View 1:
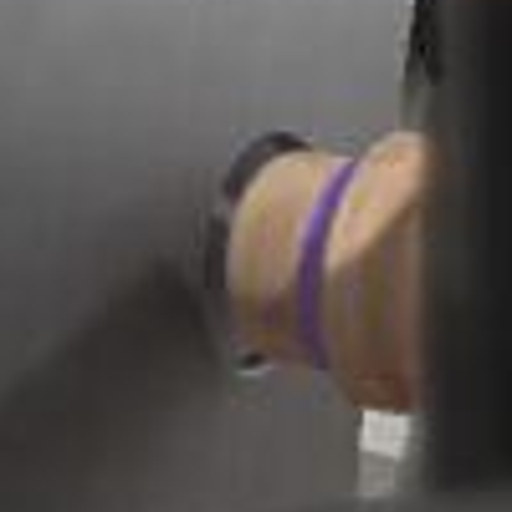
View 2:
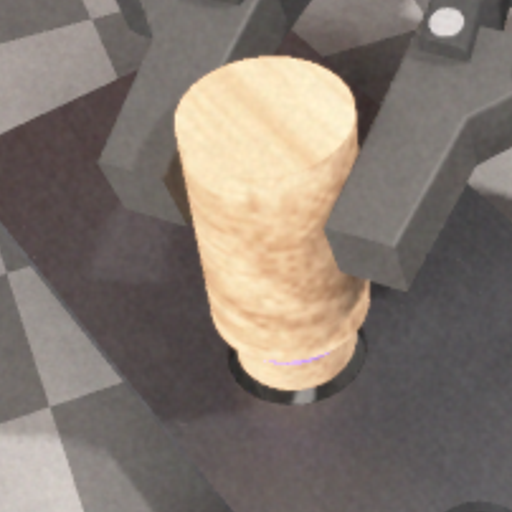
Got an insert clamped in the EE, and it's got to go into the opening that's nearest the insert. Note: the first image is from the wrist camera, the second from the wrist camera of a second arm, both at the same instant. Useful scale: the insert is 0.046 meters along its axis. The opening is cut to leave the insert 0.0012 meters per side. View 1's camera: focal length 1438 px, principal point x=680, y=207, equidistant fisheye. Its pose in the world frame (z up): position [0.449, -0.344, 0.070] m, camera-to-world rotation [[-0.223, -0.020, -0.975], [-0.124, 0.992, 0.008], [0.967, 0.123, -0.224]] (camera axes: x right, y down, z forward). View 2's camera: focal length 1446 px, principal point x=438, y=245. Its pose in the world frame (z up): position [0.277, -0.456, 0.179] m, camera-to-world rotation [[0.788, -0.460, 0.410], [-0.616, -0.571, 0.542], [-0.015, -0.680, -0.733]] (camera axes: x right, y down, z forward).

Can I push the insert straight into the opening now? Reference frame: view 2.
Yes. It's lined up and straight, so guide it straight in.
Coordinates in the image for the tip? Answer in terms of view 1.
x=277, y=255
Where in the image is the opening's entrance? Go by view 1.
x=268, y=253
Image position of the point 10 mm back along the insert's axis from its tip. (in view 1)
x=383, y=271
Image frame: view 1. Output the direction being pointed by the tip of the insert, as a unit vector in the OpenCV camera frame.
[-0.97, -0.12, 0.22]
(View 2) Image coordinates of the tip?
x=296, y=345
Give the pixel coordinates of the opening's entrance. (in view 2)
x=297, y=348
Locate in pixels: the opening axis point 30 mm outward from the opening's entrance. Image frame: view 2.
x=278, y=208
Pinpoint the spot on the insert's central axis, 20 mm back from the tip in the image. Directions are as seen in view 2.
x=284, y=254
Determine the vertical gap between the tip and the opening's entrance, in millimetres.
0.9 mm
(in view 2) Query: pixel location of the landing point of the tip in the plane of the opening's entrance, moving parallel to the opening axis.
x=297, y=348
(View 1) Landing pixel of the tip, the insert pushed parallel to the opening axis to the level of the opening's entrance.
x=268, y=253
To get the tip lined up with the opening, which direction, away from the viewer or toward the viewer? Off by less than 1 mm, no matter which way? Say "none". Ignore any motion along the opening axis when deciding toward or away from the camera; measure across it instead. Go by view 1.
none
